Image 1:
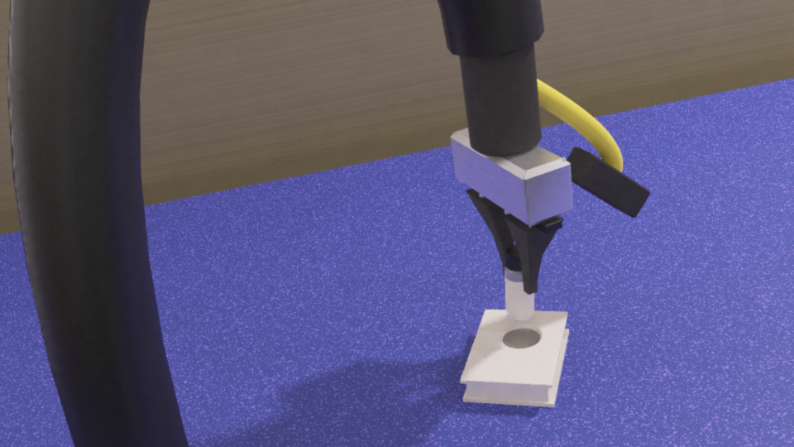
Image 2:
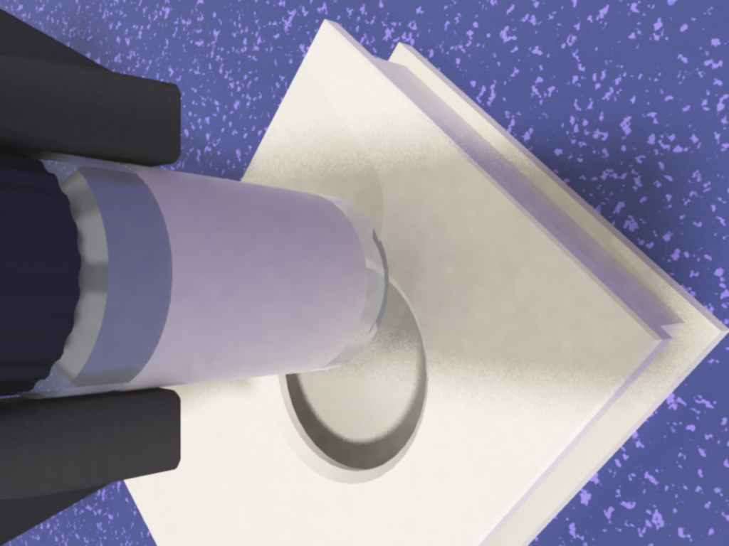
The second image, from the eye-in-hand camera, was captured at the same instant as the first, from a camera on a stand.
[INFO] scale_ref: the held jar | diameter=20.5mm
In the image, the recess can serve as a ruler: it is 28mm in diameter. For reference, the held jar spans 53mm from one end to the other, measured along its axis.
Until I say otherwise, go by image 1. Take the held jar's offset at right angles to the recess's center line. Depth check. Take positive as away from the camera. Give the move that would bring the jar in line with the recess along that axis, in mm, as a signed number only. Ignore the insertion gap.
-13.4

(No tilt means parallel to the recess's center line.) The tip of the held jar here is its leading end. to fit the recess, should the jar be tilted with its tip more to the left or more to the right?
right

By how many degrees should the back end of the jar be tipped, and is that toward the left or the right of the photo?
5°, toward the left.

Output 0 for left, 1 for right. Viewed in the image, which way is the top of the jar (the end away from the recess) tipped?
1

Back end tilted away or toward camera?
away

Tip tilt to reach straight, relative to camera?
4° away from the camera.
